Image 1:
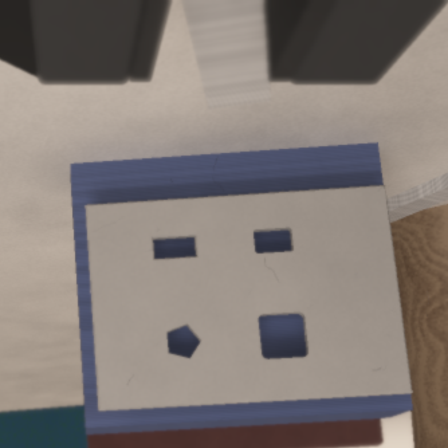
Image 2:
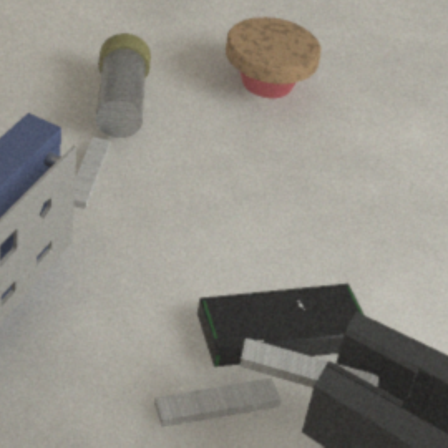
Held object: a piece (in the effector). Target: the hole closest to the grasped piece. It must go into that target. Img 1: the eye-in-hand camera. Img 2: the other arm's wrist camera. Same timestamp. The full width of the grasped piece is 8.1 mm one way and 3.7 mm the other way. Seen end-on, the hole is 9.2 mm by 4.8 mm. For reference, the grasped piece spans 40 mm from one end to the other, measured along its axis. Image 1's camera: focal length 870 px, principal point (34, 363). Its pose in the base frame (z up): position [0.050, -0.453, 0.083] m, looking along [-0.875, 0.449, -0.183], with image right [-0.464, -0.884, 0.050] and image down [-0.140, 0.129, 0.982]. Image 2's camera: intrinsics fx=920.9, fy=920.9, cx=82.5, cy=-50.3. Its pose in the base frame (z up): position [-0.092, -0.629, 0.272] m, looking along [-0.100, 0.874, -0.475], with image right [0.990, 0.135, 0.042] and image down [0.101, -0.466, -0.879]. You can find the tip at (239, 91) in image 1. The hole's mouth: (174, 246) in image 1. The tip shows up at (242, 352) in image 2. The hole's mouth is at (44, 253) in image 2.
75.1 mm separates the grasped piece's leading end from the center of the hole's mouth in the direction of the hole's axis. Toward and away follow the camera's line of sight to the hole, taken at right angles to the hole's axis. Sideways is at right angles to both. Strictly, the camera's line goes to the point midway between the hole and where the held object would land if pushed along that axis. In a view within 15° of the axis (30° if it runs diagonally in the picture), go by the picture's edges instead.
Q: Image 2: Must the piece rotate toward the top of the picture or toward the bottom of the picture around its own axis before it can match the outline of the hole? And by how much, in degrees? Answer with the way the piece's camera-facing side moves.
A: 3° down
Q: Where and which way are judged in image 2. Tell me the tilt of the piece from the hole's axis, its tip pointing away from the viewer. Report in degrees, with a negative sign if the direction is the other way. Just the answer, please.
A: -8
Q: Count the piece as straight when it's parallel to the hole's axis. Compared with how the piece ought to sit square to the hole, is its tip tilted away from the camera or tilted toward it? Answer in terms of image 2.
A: Toward it
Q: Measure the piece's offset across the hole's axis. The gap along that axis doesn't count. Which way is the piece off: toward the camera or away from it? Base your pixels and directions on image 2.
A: Toward the camera, 2.6 mm.
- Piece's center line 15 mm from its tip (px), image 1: (229, 35)
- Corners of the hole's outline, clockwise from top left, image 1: (152, 237), (195, 234), (197, 256), (154, 258)
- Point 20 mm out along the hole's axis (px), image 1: (185, 214)
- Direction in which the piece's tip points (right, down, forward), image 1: [0.29, 0.15, 0.94]
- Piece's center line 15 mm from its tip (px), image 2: (291, 366)
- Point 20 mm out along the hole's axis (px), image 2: (92, 279)
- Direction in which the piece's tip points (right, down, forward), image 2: [-0.95, -0.17, 0.26]
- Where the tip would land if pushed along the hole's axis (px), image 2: (44, 247)
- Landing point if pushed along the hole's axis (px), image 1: (177, 260)
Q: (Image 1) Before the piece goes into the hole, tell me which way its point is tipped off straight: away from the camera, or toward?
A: Away
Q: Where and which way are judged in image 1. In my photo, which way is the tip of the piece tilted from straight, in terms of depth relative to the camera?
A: Away from the camera
